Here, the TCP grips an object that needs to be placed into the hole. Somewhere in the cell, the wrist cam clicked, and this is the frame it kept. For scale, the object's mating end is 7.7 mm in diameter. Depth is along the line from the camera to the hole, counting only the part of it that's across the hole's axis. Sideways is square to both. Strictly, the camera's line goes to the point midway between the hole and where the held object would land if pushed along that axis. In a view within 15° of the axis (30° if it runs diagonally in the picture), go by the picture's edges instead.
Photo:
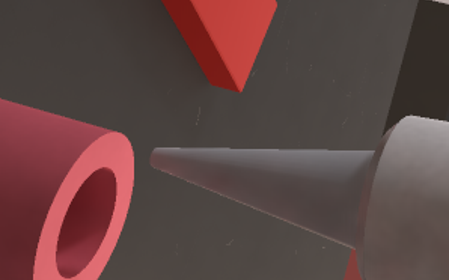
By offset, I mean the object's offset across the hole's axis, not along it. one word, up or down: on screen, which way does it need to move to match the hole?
down

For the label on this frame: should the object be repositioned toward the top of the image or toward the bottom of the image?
Bottom

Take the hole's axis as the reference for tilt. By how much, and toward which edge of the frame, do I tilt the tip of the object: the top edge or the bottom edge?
4° toward the top edge

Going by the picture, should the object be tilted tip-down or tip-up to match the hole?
tip-up

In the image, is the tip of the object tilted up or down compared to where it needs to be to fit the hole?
down

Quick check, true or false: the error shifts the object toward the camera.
False

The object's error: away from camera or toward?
Away from the camera.

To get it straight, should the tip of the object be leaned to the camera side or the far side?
Lean it 8° to the camera side.

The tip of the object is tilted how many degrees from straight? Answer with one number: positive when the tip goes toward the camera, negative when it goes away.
-8°
